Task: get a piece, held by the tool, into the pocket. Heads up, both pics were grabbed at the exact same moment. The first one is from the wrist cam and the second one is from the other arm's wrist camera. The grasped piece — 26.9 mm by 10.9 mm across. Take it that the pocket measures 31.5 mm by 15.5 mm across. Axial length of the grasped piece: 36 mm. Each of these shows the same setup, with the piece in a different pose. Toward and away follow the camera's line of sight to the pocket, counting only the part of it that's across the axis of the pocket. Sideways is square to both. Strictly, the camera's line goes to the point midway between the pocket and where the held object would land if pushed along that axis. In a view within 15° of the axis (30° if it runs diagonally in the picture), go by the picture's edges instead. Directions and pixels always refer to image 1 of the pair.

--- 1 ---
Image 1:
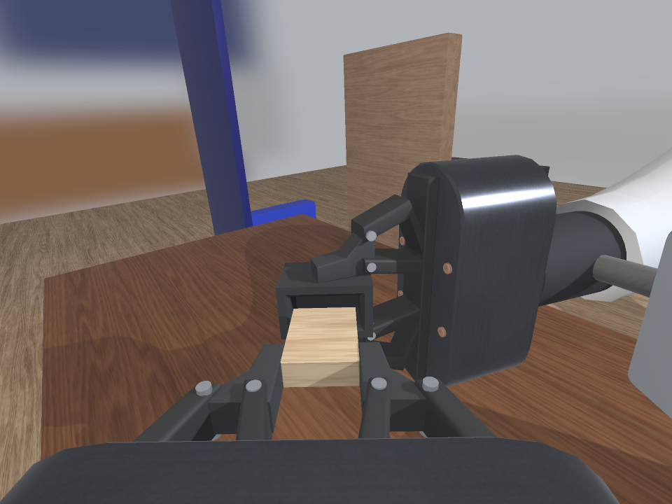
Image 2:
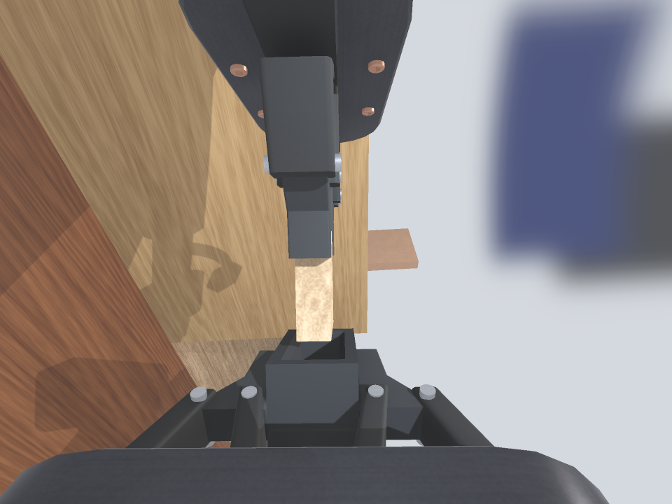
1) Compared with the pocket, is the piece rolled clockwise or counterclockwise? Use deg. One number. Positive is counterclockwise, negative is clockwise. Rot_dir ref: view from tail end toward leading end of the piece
0

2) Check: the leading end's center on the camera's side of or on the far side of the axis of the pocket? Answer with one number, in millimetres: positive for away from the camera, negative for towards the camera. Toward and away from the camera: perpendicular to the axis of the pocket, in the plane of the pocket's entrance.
0

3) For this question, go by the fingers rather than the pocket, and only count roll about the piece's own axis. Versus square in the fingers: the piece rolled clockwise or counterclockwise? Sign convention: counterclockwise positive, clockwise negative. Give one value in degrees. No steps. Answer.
0

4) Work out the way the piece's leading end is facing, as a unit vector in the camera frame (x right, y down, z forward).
[0.01, -0.36, 0.93]

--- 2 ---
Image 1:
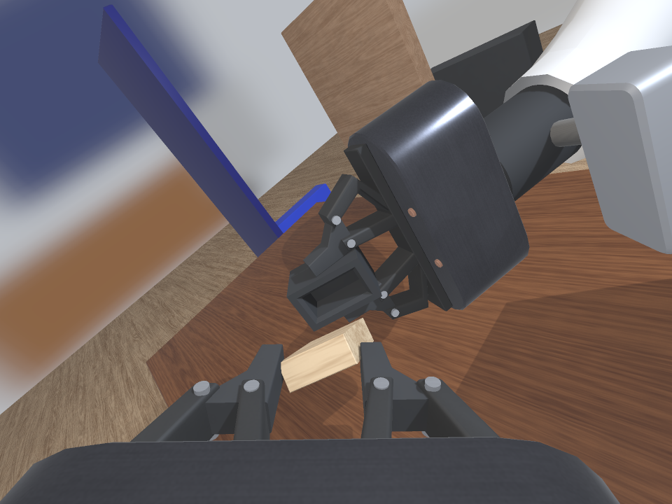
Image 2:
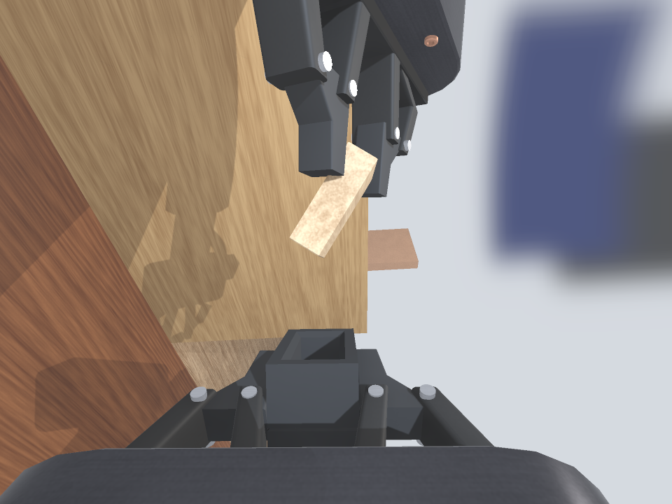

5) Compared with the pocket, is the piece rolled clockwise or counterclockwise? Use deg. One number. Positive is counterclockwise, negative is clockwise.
-1

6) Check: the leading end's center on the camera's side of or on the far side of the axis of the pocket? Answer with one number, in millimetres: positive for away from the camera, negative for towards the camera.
2

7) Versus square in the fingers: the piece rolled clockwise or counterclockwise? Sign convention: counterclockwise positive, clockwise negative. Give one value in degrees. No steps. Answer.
25

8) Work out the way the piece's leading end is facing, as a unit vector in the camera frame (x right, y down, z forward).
[0.26, 0.03, 0.96]

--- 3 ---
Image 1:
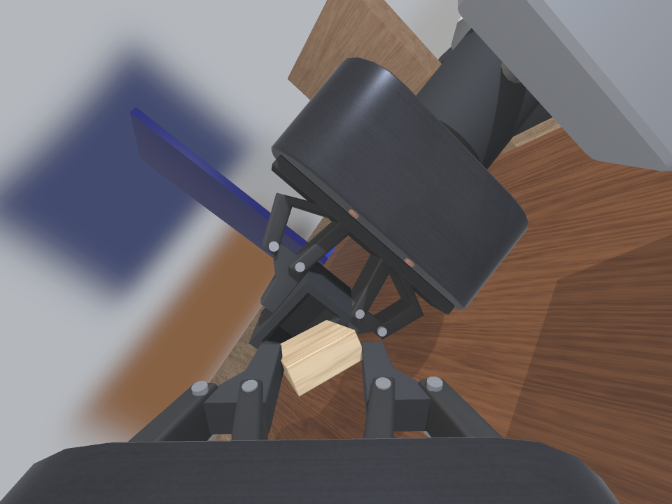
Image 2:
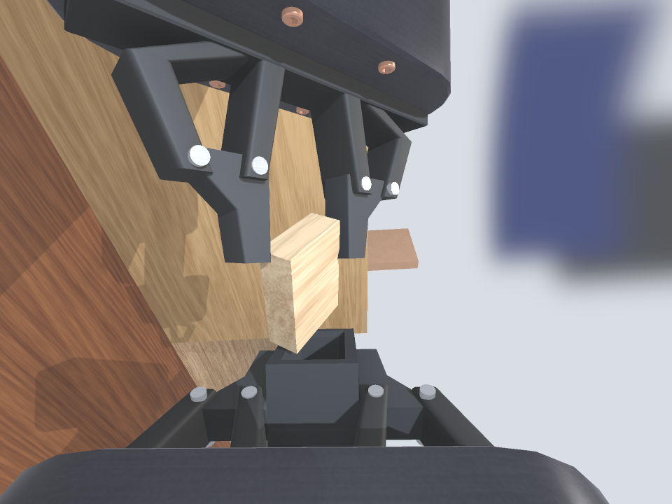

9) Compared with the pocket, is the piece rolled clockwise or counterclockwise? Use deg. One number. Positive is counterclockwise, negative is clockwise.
-28

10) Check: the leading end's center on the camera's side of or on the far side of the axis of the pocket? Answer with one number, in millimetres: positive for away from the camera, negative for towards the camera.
2

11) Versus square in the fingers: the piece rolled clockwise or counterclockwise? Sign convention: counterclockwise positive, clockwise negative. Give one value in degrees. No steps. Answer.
23

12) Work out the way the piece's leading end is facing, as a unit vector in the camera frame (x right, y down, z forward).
[-0.31, 0.09, 0.95]

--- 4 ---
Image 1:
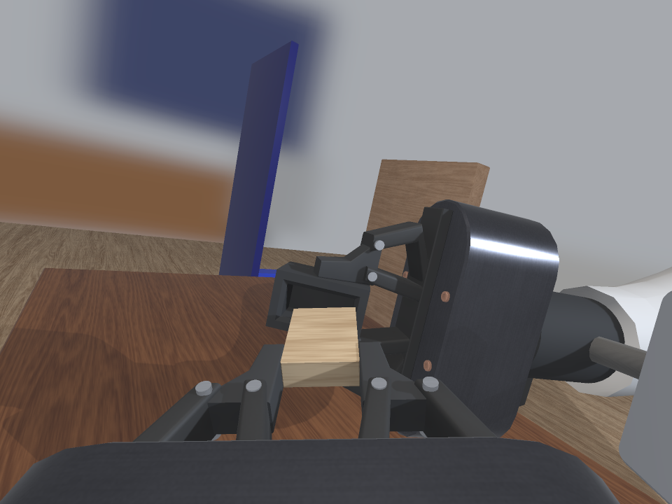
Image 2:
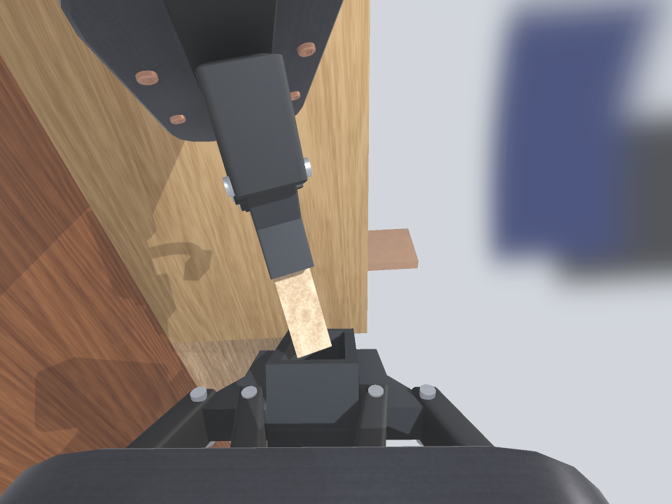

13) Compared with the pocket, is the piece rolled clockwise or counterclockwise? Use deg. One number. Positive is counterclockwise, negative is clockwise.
13

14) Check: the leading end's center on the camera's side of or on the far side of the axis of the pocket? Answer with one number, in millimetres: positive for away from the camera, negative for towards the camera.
1

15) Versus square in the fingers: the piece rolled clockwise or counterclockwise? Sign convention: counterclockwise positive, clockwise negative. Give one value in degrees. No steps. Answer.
0

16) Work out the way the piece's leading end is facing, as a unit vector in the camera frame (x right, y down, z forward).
[0.01, -0.36, 0.93]
